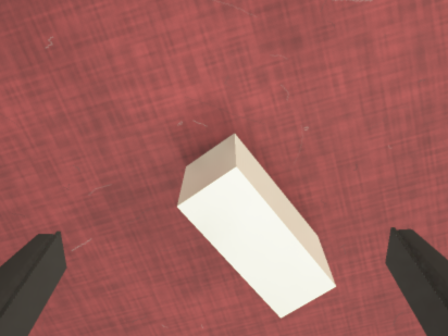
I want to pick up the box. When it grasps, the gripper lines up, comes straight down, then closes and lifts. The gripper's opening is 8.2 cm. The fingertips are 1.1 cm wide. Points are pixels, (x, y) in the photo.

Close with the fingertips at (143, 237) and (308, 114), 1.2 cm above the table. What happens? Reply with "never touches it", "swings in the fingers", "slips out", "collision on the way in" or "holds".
holds
